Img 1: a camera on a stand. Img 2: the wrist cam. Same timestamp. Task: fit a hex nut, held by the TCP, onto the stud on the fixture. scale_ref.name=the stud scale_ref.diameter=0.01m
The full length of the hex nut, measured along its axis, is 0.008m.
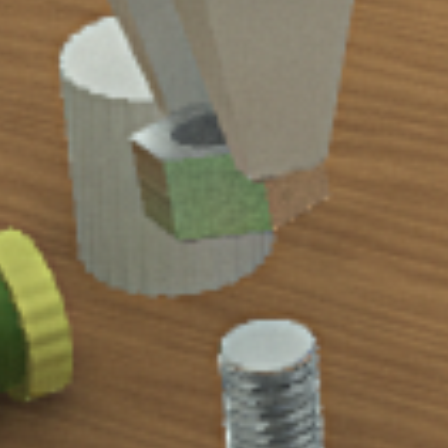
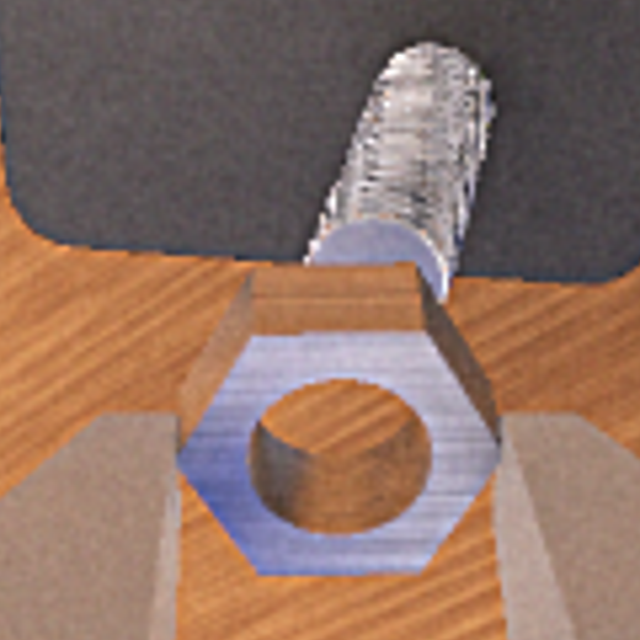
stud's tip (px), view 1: [267, 343]
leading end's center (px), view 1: [237, 207]
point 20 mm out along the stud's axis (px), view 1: [255, 172]
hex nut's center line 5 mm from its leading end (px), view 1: [229, 160]
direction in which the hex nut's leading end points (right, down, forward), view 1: [0.11, 0.93, 0.35]
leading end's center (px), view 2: [334, 381]
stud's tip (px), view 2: [376, 279]
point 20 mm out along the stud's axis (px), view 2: [324, 442]
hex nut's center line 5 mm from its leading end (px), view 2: [337, 426]
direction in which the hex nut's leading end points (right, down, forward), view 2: [0.00, -0.53, 0.85]
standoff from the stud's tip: 16.6 mm
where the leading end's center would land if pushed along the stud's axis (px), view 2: [377, 252]
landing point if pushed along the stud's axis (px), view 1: [248, 348]
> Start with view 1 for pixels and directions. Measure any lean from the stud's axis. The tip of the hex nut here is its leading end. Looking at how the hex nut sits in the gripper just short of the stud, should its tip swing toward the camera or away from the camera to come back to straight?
Its tip should swing 10° away from the camera.
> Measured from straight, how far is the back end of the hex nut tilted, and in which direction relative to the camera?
10°, away from the camera
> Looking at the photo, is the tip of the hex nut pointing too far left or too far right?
It's pointing too far right.
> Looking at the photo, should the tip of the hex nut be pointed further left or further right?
It should be pointed further left.
